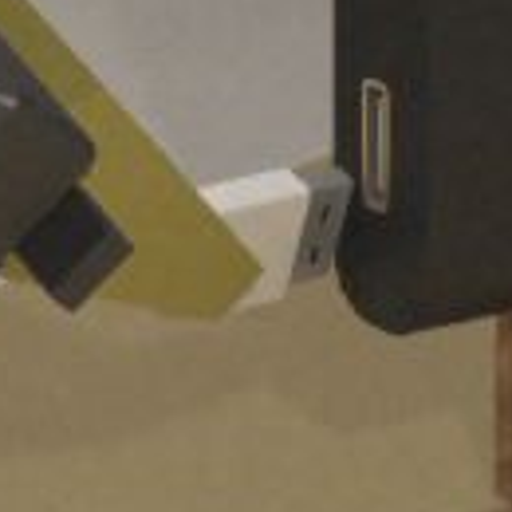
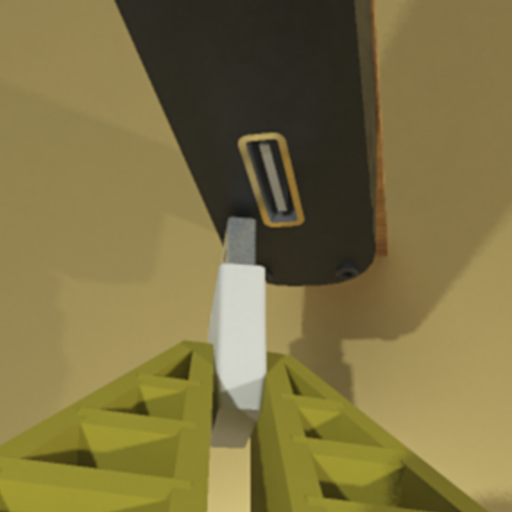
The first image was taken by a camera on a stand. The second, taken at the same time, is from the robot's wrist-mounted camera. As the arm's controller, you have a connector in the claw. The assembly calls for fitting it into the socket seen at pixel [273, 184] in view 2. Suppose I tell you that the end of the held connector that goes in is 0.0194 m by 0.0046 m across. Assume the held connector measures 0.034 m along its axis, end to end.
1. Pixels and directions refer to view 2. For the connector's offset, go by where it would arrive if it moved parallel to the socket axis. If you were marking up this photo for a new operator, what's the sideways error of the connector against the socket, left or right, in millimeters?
Left, 5.2 mm

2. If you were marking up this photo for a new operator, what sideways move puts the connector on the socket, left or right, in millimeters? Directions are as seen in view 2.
Right, 5.2 mm

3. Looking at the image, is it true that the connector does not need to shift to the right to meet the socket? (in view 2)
No

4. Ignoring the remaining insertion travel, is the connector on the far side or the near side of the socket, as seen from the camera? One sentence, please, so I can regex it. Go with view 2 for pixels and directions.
It is on the far side.

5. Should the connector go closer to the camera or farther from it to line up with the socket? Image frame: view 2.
Closer

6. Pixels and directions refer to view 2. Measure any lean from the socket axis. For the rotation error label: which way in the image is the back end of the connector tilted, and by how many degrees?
Right, 5.1°

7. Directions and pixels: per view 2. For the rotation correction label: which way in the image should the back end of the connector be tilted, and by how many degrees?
Left, 5.1°

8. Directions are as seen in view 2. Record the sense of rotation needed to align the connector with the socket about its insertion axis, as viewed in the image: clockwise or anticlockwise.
anticlockwise

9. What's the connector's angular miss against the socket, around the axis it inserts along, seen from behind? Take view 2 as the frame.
20.6 degrees clockwise

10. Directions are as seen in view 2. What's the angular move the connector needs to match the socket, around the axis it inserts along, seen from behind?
20.6 degrees counterclockwise
